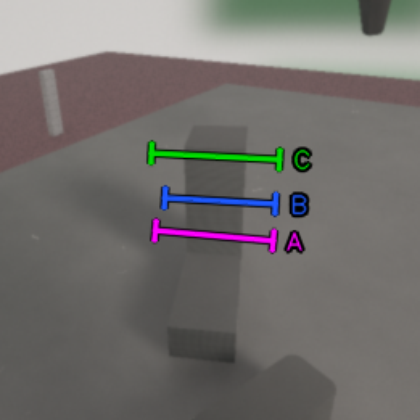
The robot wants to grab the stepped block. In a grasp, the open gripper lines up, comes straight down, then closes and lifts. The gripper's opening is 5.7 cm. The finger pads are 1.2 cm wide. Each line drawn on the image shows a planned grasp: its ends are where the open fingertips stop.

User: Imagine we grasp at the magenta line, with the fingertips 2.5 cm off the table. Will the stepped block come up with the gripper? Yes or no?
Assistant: Yes
